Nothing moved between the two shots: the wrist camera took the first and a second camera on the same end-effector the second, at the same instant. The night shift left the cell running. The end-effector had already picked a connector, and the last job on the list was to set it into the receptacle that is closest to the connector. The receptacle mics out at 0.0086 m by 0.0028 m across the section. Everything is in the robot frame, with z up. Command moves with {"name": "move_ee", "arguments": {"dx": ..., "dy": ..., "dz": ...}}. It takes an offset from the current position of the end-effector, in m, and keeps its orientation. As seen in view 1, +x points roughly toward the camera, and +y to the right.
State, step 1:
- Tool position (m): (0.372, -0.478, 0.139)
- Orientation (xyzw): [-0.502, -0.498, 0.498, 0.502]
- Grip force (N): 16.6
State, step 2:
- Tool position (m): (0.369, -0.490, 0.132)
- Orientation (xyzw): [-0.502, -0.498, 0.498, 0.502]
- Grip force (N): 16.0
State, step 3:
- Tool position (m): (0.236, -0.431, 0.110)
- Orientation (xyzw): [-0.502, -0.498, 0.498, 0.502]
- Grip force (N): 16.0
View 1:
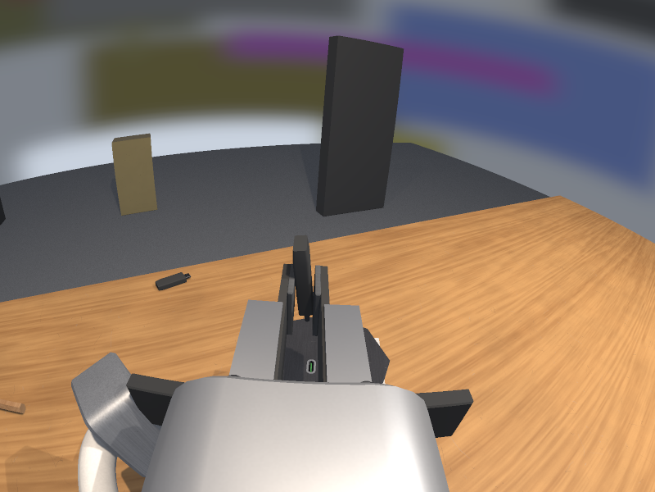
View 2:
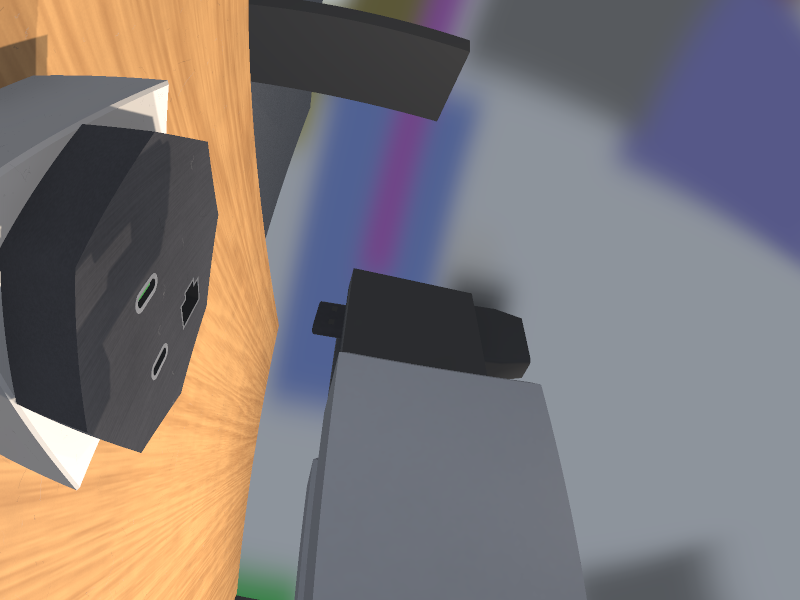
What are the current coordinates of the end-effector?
(0.236, -0.431, 0.110)

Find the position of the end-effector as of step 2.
(0.369, -0.490, 0.132)

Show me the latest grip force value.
16.0 N

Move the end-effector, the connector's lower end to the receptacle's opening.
{"name": "move_ee", "arguments": {"dx": 0.000, "dy": 0.004, "dz": -0.037}}
